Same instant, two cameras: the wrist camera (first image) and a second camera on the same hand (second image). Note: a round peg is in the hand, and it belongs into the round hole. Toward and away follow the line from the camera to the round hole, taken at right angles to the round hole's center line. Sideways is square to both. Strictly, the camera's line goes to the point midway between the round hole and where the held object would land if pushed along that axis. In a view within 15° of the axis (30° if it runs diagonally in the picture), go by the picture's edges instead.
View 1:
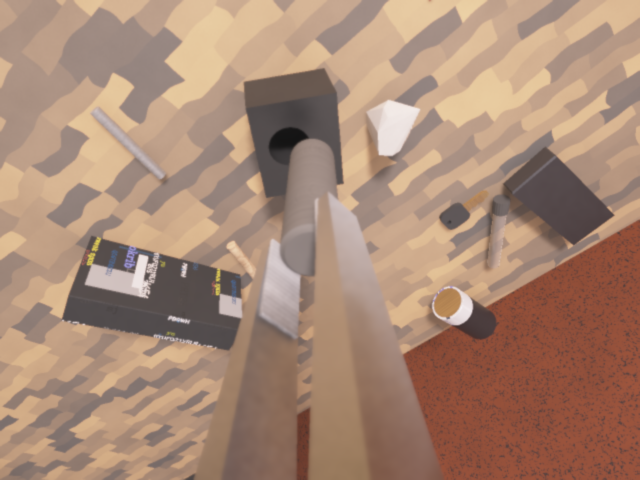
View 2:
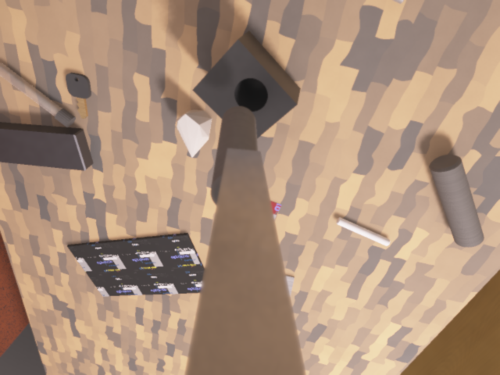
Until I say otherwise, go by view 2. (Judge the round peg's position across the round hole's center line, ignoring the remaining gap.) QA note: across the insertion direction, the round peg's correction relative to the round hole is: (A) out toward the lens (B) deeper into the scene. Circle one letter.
A
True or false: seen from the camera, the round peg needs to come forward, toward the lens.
True
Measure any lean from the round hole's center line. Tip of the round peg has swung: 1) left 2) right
1
